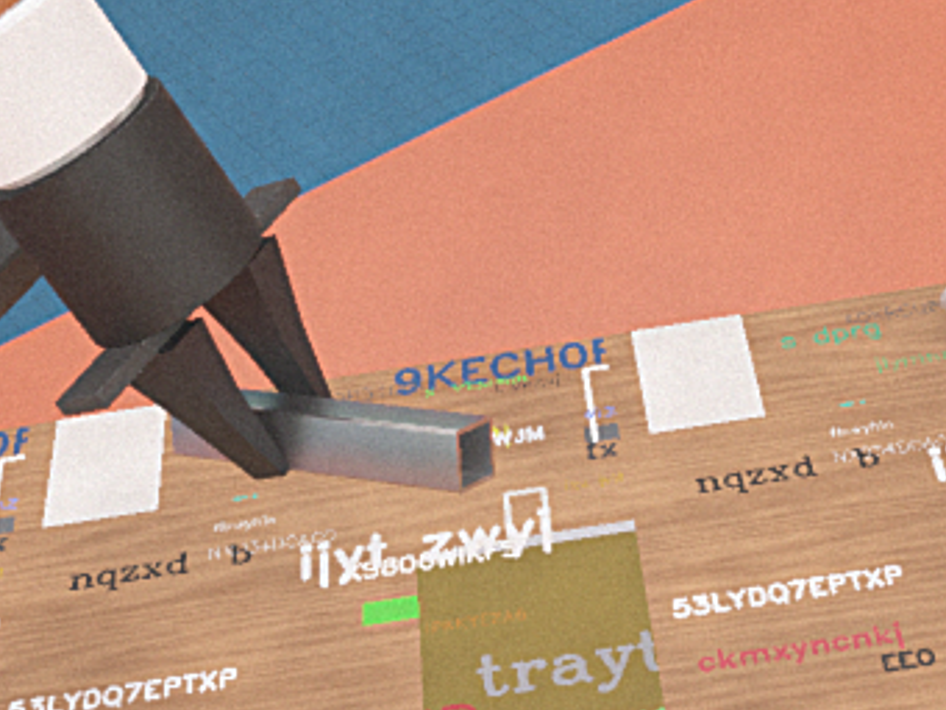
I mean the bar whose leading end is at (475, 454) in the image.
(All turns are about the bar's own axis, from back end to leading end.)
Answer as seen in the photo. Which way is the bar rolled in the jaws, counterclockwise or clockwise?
Clockwise
